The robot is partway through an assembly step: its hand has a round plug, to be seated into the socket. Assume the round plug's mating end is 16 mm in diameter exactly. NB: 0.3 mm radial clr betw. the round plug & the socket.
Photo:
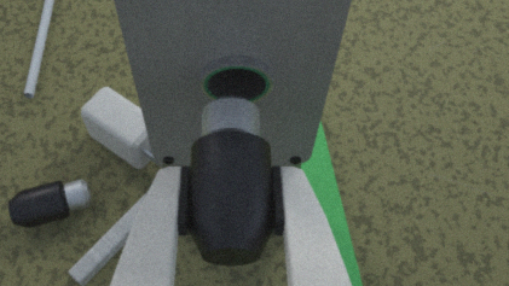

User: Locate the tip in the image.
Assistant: (230, 106)
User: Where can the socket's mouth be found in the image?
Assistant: (236, 85)
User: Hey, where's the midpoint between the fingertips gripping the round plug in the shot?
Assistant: (230, 172)
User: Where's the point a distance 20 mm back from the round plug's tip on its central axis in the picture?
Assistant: (230, 170)
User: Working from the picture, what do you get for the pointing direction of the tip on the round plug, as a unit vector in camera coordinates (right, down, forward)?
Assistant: [0.00, -0.83, 0.55]
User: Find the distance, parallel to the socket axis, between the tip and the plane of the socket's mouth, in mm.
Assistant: 5.1 mm
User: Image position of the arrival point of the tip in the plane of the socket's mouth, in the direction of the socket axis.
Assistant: (230, 90)
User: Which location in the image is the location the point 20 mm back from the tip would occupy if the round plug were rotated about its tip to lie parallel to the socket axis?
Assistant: (230, 170)
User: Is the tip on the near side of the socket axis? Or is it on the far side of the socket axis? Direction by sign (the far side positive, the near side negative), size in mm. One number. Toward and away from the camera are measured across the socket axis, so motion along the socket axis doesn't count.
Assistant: 2.8
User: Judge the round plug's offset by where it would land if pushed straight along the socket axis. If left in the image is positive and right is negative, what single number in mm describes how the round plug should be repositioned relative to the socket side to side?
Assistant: -1.7 mm
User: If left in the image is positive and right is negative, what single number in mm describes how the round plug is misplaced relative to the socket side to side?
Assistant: +1.7 mm
